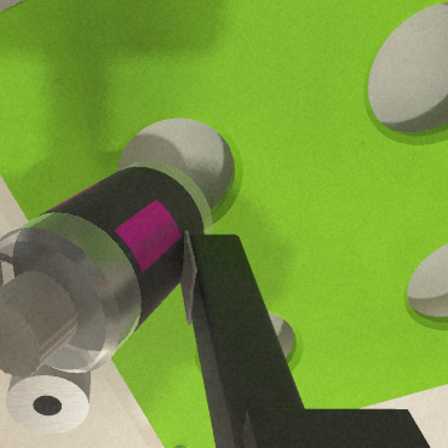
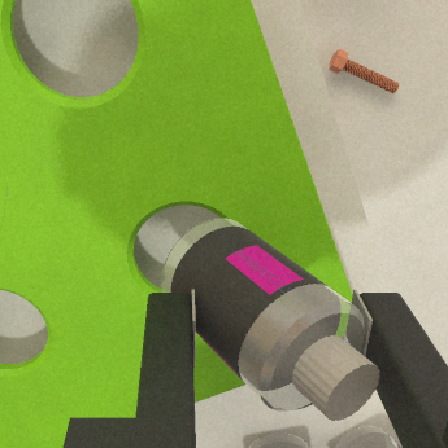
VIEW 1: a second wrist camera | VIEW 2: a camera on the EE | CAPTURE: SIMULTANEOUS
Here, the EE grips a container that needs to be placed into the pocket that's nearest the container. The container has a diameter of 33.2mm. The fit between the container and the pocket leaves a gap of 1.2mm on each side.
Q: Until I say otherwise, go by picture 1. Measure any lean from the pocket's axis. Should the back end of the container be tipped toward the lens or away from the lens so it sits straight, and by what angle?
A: Away from the lens, 11°
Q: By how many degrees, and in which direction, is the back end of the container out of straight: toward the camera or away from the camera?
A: 11°, toward the camera
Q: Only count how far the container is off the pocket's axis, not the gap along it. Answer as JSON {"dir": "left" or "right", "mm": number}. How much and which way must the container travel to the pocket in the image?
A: {"dir": "right", "mm": 7}
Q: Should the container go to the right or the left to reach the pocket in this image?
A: The right
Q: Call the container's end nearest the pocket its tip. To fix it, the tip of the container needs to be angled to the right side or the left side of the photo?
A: It needs to be angled to the left side.
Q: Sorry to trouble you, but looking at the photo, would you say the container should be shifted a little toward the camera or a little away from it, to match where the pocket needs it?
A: toward
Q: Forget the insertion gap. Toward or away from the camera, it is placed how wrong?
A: Too far away from the camera
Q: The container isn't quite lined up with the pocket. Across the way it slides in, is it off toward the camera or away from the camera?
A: away
